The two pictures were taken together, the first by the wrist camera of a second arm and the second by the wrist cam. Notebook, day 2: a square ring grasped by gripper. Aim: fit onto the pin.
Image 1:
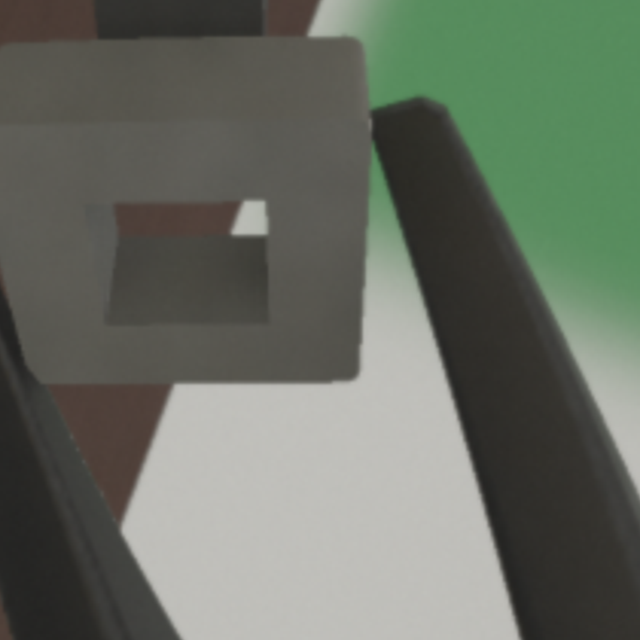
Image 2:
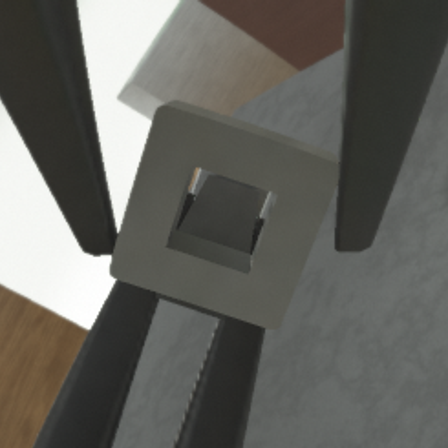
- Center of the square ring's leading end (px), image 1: (188, 177)
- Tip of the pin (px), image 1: (179, 35)
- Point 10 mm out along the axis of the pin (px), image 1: (169, 110)
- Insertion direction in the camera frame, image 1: [0.01, -0.73, 0.68]
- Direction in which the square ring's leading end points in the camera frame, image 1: [0.00, -0.73, 0.68]
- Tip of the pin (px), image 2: (201, 276)
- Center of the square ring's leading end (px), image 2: (226, 205)
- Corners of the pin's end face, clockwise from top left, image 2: (177, 230), (249, 255), (224, 320), (155, 297)
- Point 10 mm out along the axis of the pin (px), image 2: (195, 295)
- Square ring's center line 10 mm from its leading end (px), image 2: (221, 219)
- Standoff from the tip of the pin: 1.1 mm
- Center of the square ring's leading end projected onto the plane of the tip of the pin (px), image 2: (227, 204)
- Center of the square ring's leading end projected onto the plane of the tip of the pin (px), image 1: (189, 169)
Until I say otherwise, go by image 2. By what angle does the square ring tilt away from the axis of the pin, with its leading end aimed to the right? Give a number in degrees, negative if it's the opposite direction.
1
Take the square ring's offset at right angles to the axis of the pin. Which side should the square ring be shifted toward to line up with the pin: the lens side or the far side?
the far side
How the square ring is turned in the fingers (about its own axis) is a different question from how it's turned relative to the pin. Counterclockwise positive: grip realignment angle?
+20°
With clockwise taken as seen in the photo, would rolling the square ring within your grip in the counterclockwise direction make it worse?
No
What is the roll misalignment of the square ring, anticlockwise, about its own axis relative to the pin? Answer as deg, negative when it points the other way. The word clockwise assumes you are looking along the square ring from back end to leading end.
1
